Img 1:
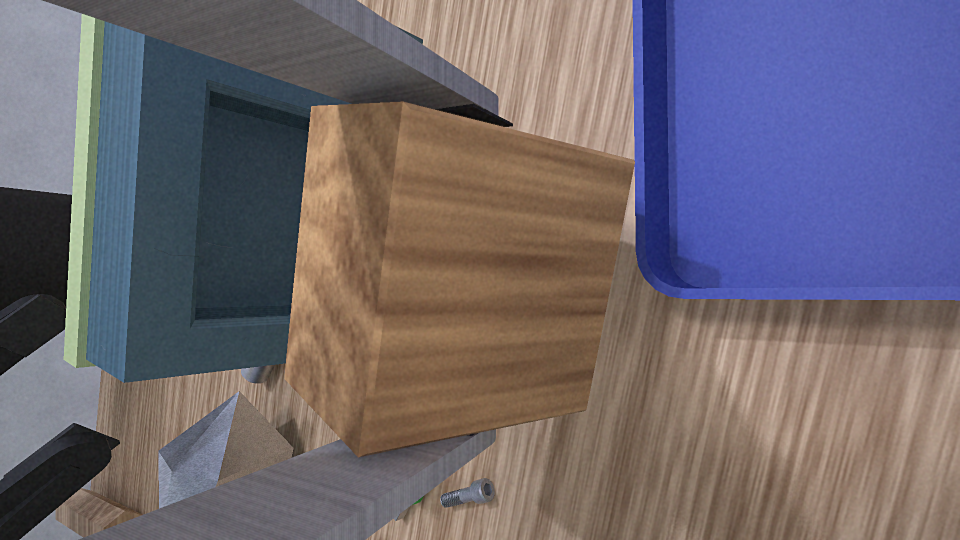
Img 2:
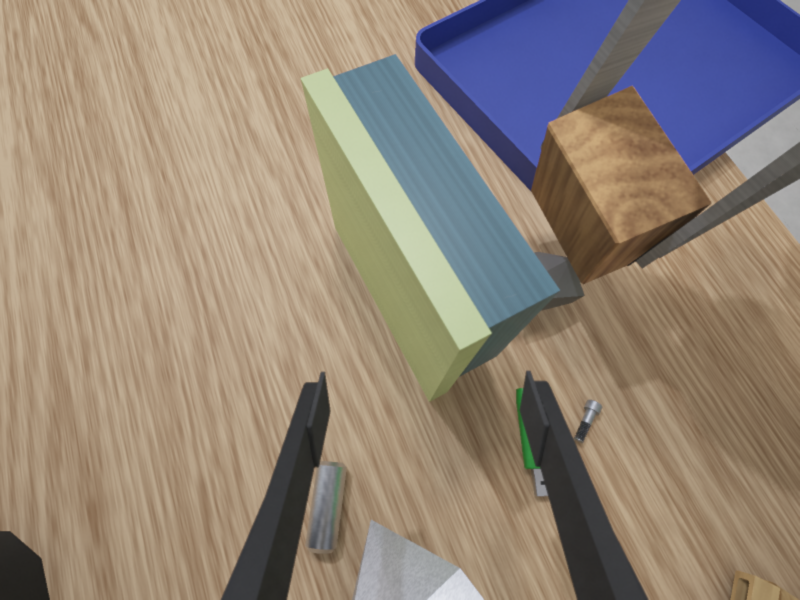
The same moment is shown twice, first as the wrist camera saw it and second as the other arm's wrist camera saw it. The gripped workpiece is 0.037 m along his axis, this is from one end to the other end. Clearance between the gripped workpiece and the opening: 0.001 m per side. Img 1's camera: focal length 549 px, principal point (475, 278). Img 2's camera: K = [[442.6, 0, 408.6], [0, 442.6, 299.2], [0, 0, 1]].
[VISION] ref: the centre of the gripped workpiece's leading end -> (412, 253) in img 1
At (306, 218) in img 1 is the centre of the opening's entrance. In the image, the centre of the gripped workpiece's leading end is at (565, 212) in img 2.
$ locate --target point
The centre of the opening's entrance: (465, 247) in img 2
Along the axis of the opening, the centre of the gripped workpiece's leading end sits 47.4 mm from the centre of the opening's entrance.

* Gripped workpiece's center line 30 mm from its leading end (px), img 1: (493, 282)
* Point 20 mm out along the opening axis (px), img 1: (349, 221)
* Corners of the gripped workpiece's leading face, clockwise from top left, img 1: (313, 111), (516, 154), (483, 354), (287, 372)
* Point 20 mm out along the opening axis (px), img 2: (504, 228)
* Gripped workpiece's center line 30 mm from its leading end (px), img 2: (630, 184)
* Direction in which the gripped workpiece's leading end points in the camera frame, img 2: [-0.92, 0.40, 0.04]
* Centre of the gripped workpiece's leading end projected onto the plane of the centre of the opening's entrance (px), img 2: (473, 256)
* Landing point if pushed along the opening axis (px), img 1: (297, 239)
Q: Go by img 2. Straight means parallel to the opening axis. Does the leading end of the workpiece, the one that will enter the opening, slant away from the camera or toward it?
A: away
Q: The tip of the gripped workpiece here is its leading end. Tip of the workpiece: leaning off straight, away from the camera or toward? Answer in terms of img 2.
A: Away
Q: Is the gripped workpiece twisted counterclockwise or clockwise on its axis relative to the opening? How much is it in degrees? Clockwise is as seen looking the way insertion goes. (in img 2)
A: Counterclockwise, 2.0°
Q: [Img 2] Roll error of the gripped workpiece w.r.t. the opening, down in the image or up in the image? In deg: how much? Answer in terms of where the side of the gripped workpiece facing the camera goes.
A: Down, 2.0°
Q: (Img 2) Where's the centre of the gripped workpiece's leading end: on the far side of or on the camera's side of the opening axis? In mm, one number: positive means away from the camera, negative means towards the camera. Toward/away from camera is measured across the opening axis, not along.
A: -4
